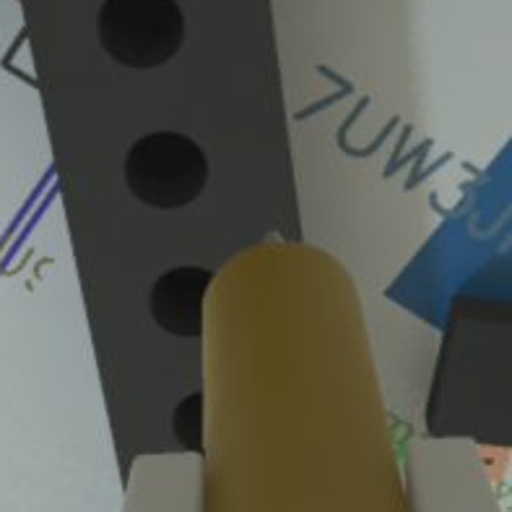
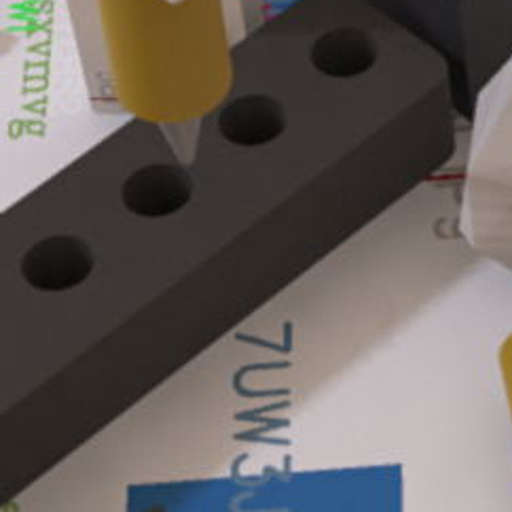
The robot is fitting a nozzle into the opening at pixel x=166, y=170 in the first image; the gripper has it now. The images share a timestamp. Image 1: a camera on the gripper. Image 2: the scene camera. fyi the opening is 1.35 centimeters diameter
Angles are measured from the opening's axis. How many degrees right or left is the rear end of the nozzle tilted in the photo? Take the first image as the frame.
2° right.

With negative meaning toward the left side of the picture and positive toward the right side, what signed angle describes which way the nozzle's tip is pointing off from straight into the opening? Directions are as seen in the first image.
-2°

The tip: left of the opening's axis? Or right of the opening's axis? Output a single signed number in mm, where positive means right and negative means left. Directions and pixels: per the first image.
17

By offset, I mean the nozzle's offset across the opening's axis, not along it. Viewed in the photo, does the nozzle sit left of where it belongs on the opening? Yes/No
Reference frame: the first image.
No

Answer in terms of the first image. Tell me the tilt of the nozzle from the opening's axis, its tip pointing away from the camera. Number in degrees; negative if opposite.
0

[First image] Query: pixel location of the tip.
[272, 238]

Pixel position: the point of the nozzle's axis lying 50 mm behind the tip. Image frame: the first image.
[296, 430]

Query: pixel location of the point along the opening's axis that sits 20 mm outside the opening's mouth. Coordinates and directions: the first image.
[158, 224]

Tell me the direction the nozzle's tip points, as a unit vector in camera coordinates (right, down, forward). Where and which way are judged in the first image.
[-0.05, -0.40, 0.91]

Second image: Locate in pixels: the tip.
[186, 159]

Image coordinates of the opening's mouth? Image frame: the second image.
[157, 190]

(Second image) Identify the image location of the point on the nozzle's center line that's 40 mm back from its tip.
[161, 11]

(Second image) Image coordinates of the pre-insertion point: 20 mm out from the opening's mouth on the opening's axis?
[141, 120]

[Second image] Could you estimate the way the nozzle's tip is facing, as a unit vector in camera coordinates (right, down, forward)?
[-0.06, 0.64, 0.77]

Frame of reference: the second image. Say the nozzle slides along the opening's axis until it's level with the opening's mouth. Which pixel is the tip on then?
[204, 243]

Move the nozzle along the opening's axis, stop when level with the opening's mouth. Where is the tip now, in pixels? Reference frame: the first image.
[270, 173]

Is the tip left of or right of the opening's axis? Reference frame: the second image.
Right
